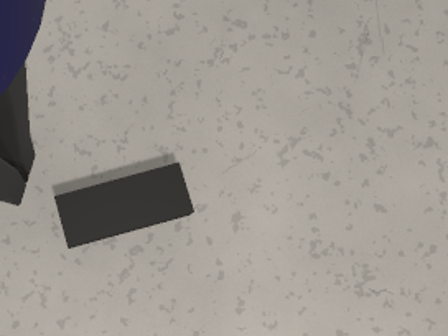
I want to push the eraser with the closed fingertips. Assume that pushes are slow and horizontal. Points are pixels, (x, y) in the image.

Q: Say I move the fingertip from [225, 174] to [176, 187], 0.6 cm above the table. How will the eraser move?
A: It slides along with almost no turn.
